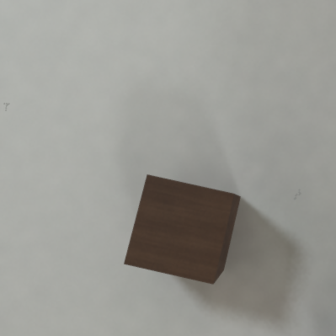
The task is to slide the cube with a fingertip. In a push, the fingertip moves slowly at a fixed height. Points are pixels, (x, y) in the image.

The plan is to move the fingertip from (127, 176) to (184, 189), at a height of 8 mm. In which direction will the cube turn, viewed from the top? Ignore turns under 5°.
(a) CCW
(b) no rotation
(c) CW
c
